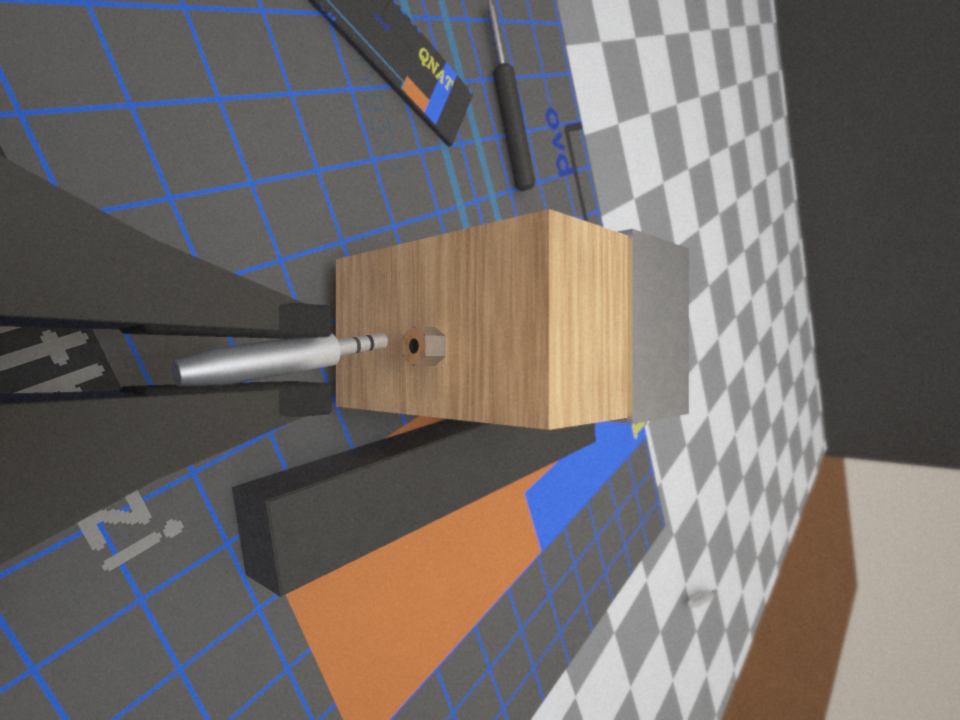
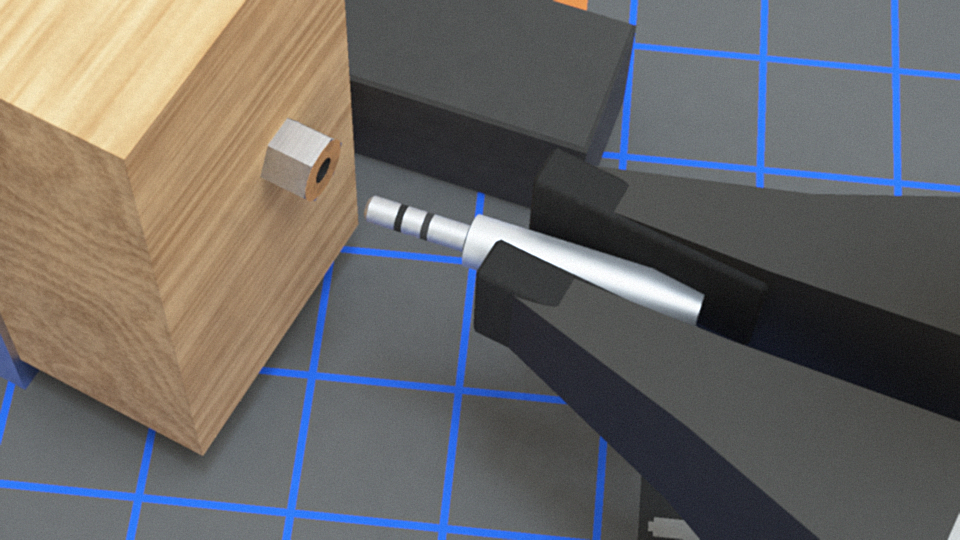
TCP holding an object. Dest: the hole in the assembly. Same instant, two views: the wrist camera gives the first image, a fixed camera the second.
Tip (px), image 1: (384, 340)
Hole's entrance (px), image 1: (413, 346)
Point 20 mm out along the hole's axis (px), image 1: (339, 344)
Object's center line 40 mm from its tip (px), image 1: (201, 369)
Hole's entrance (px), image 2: (323, 170)
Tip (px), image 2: (367, 207)
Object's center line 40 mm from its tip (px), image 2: (668, 302)
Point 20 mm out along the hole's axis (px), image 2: (460, 236)
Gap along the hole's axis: 7.2 mm
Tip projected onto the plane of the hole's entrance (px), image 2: (318, 183)
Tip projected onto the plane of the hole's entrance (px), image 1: (409, 341)

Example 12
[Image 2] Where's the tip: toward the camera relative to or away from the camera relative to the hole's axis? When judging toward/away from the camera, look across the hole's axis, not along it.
Away

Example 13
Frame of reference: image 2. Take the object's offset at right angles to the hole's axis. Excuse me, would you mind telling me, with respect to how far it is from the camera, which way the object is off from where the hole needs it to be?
Too far from the camera

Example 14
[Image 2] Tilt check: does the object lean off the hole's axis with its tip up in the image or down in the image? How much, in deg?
Down, 8°

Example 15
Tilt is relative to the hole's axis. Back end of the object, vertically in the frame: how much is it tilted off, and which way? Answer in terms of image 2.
8°, up

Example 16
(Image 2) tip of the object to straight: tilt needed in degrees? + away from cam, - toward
+4°

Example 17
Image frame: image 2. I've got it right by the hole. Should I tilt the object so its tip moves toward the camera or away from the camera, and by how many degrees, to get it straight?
Tip away from the camera, 4°

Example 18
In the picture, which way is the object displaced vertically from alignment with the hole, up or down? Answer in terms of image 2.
Down

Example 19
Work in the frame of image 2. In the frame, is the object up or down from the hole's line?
It's down from the line in the frame.

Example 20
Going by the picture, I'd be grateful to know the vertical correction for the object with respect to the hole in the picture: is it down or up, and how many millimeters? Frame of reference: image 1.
Down, 1.1 mm

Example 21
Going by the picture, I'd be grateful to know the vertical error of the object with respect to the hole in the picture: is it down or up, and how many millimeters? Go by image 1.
Up, 1.1 mm
